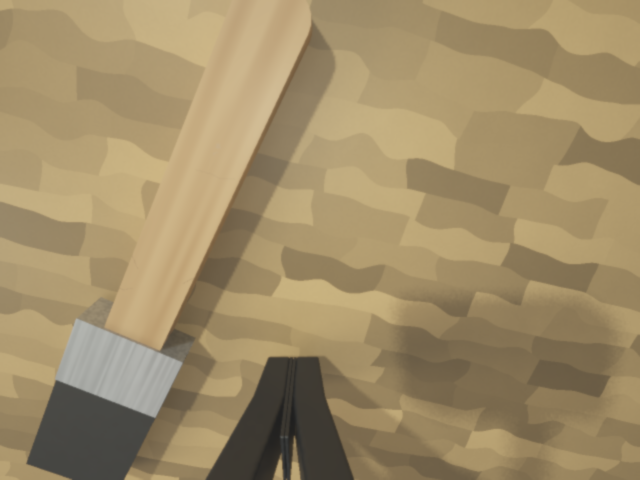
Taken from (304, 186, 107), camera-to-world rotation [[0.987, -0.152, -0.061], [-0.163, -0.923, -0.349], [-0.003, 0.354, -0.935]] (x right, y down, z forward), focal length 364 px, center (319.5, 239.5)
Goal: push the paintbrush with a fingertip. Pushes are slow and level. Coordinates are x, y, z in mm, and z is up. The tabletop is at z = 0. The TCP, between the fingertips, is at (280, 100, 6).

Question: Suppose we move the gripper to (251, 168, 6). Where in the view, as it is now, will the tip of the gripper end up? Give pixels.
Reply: (150, 198)

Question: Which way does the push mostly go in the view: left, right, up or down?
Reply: up

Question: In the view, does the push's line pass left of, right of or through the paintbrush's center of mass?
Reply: Right of it

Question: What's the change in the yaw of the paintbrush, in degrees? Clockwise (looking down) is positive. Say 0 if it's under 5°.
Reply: -20
